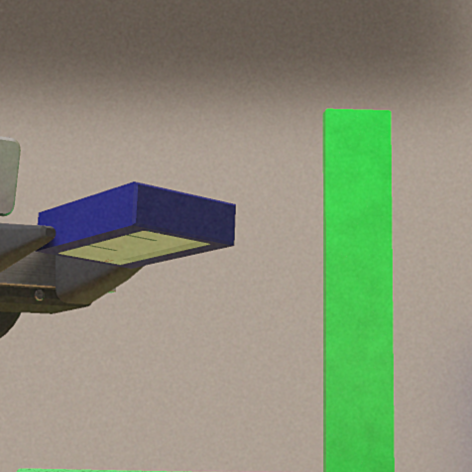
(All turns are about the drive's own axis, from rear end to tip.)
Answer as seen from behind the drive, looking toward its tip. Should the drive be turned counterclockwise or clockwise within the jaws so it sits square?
clockwise
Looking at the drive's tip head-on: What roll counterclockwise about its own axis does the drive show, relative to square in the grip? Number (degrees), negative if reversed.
-4.8
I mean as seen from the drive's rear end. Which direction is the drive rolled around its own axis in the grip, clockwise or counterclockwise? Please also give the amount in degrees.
4.8° counterclockwise
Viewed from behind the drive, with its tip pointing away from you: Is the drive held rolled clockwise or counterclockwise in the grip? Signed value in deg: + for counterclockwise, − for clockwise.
4.8
